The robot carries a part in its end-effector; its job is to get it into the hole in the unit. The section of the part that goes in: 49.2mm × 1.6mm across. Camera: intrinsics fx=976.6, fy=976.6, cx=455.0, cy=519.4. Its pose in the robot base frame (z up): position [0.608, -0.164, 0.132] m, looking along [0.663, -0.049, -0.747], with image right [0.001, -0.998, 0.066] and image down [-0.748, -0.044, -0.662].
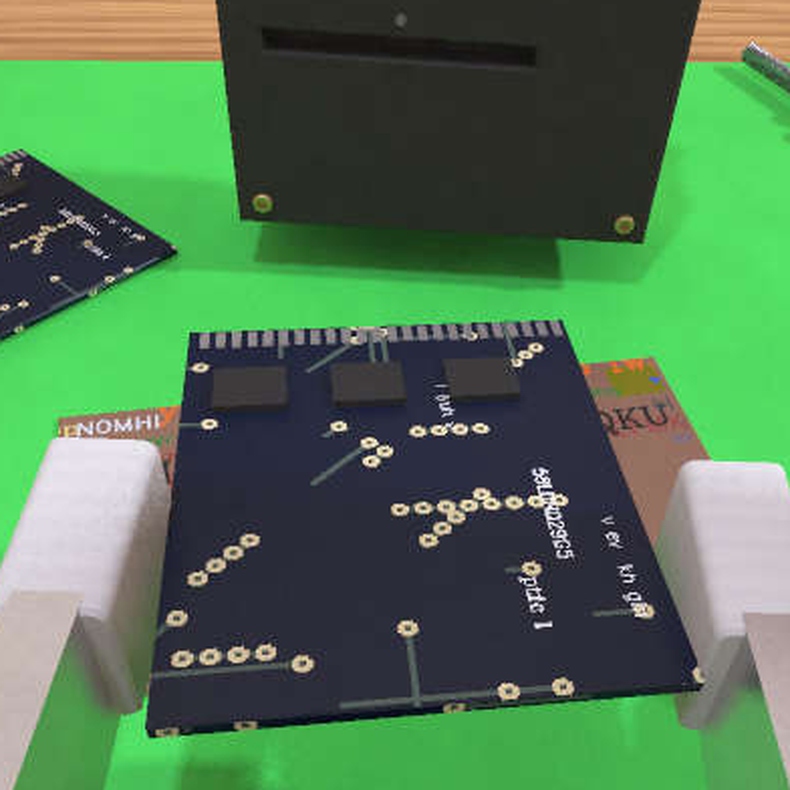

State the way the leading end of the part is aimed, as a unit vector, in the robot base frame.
[0.99, 0.13, -0.09]
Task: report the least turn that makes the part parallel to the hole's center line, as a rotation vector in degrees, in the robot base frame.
[0, -5, -7]
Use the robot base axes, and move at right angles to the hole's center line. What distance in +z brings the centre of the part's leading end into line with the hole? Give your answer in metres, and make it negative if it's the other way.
0.0016
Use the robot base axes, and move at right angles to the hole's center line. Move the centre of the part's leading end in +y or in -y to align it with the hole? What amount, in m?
+y, 0.0006 m
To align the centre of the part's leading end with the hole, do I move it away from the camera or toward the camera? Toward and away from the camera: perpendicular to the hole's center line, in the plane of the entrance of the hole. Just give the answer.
Toward
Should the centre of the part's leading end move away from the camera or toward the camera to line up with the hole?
Toward
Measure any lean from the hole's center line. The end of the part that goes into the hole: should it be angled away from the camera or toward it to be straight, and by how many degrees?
Toward the camera, 6°
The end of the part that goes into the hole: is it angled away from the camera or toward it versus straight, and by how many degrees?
Away from the camera, 6°
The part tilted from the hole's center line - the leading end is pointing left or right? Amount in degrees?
Left, 7°
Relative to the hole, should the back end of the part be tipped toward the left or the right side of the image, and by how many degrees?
Toward the left side, 7 degrees
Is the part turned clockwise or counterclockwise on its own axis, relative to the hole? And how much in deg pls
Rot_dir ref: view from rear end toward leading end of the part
Counterclockwise, 1°
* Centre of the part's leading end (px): x=380, y=330
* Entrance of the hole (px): x=400, y=49
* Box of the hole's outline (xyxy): [261, 29, 537, 69]
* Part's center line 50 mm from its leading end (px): x=421, y=613
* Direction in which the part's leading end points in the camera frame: [-0.13, -0.68, 0.72]
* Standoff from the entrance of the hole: 0.0832 m
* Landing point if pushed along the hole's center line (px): x=403, y=58
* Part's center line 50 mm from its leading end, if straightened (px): x=353, y=643
